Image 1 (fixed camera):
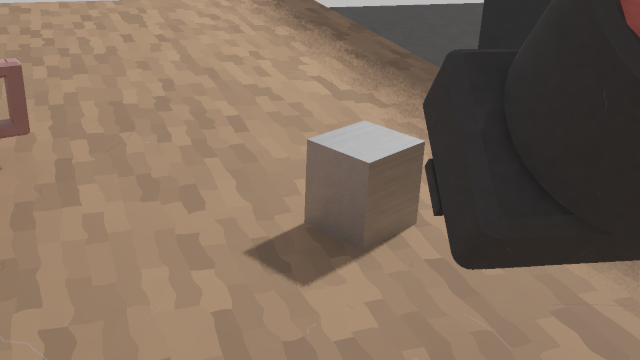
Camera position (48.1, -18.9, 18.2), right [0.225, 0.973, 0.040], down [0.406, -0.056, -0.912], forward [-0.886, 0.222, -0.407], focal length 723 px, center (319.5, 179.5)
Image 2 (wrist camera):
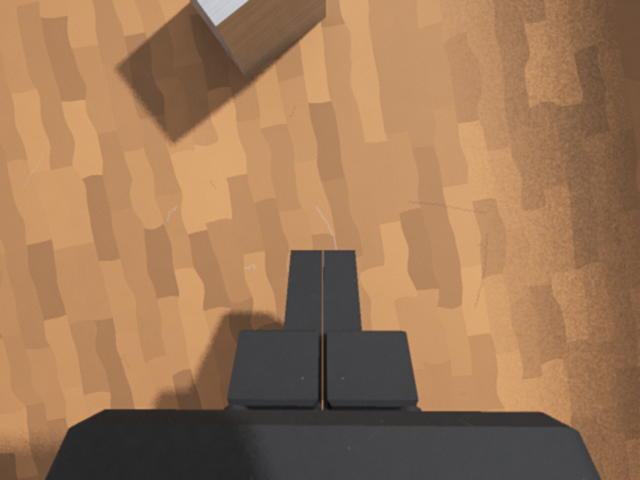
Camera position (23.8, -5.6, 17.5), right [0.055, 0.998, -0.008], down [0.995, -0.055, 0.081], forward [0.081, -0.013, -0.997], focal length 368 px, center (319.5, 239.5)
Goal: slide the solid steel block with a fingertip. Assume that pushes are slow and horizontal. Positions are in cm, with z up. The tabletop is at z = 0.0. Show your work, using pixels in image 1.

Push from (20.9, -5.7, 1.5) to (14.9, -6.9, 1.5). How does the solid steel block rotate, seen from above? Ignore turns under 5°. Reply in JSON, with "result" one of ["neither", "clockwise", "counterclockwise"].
Center of mass: (363, 182)
Path: (449, 253) to (384, 199)
Looking along the push, its line passes 1.0 cm right of the center of mass.
Pushing on the right turns it counterclockwise.
Answer: {"result": "counterclockwise"}
